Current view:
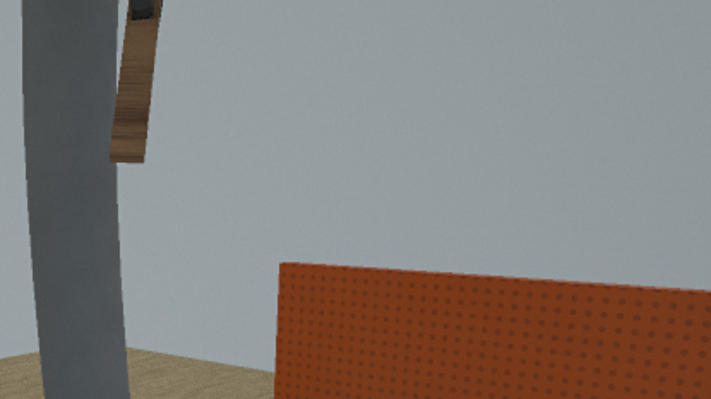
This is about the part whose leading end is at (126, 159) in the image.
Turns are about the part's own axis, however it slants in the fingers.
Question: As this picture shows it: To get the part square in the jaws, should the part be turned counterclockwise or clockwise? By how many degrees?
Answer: 8° counterclockwise
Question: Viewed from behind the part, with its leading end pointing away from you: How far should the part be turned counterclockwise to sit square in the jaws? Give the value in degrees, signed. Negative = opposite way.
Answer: -8
